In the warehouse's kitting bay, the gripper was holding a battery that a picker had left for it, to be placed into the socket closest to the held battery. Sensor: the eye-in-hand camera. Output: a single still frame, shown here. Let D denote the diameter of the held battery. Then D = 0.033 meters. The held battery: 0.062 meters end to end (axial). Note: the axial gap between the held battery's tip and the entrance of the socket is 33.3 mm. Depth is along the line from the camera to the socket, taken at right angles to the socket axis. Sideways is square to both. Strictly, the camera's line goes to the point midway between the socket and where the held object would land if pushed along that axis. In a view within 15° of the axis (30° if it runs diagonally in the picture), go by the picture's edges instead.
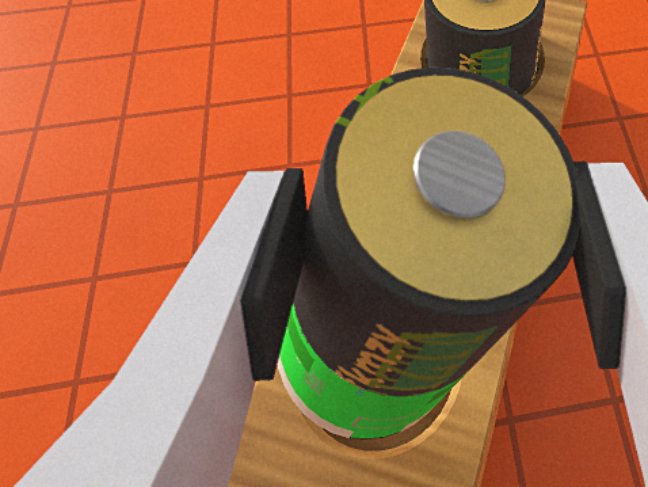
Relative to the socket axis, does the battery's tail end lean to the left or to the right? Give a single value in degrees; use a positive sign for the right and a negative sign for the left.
15
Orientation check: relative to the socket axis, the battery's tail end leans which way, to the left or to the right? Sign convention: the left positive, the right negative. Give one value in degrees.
-15
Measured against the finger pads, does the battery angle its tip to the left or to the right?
left
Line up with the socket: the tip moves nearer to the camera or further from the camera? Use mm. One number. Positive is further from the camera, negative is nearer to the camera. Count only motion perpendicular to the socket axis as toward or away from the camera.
5
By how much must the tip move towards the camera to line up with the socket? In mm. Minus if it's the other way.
-5
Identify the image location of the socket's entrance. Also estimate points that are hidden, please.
(379, 360)
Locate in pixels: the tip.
(368, 335)
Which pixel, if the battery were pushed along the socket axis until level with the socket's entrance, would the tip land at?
(383, 387)
